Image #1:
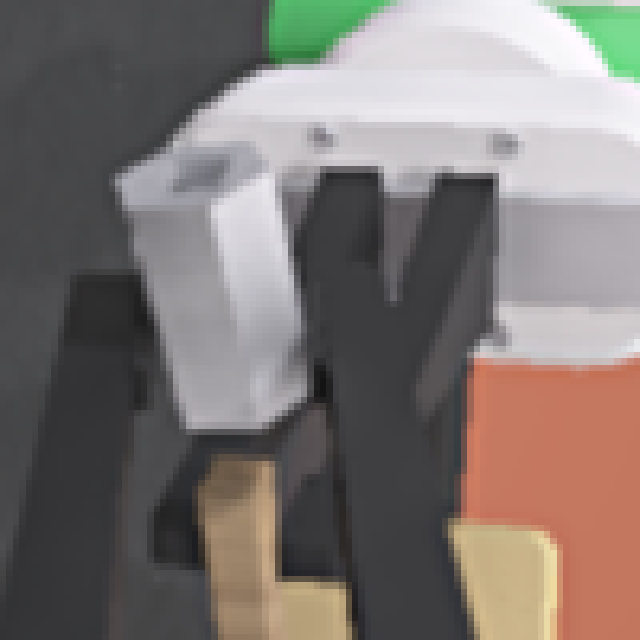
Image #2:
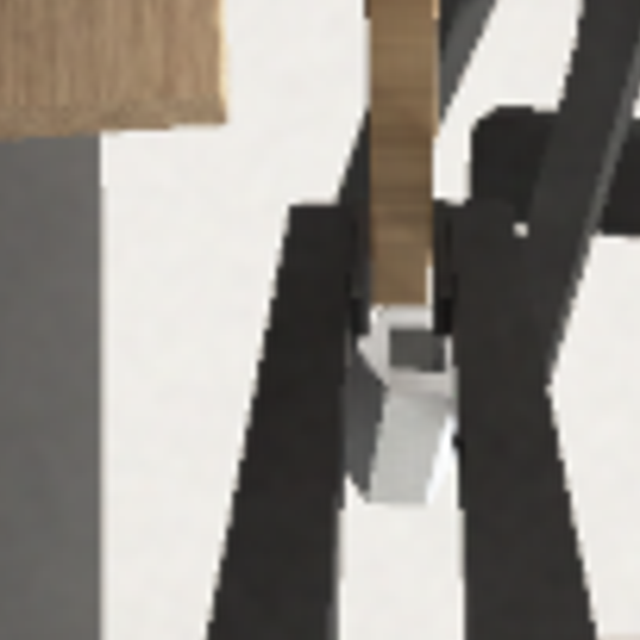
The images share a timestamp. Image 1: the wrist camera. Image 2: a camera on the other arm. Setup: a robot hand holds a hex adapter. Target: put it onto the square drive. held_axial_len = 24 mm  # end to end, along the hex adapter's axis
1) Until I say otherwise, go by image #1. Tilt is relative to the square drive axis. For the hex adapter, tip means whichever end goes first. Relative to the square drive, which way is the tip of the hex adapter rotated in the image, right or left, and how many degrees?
Right, 6 degrees

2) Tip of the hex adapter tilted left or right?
Right

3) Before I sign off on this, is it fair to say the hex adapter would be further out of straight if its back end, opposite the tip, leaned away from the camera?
Yes

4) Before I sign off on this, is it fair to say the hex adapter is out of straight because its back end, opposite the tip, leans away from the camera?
Yes

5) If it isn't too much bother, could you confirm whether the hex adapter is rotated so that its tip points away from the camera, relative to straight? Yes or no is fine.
No

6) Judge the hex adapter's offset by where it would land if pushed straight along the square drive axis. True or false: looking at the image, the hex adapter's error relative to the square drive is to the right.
True

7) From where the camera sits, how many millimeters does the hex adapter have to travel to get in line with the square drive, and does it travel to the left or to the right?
1.7 mm, to the left
